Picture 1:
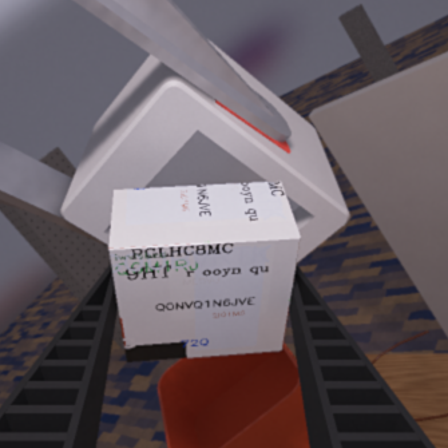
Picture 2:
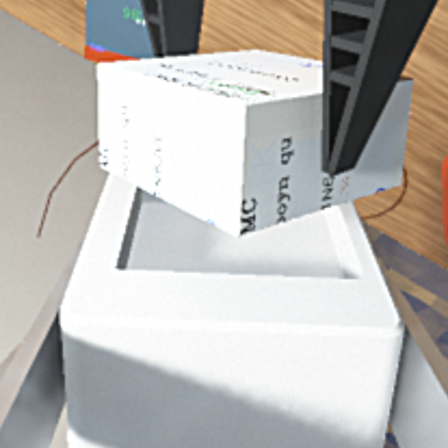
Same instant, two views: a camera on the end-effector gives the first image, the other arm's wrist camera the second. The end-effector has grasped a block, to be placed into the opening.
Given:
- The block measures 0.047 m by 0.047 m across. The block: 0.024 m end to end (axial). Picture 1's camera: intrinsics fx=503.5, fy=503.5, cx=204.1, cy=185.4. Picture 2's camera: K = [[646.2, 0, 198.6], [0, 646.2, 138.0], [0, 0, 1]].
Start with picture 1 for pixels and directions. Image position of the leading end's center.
(198, 245)
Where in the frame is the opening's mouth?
(208, 224)
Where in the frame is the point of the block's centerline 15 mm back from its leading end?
(202, 282)
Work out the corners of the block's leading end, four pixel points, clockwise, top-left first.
(114, 189), (280, 180), (267, 291), (128, 300)
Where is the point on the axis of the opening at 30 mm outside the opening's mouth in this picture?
(208, 290)
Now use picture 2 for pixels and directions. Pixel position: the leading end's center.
(247, 175)
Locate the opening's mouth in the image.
(236, 213)
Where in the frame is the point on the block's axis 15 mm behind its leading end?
(250, 109)
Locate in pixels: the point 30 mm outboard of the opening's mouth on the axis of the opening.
(243, 90)
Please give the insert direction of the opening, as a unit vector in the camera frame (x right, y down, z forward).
[-0.03, 0.93, 0.38]
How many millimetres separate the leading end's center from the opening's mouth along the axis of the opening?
10.9 mm
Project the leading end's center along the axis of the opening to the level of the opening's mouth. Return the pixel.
(244, 219)
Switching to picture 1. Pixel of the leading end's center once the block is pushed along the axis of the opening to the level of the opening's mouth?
(199, 223)
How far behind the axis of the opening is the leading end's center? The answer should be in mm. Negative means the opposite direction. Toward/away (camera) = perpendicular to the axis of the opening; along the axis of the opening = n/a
-0.1
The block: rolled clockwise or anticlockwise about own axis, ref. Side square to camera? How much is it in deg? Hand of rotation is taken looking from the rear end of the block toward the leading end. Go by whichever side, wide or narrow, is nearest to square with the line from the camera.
clockwise, 4.5°
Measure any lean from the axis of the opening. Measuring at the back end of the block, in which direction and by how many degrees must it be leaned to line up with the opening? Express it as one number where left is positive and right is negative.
+5.2°
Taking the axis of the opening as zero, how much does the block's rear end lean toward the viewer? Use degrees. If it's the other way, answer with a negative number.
-4.0
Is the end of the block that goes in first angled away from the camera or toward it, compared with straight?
toward
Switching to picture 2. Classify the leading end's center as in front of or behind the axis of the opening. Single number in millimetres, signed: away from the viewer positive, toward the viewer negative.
-2.3
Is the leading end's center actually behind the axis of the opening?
no
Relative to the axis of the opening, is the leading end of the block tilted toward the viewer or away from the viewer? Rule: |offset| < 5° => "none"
toward
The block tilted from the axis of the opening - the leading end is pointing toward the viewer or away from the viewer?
toward
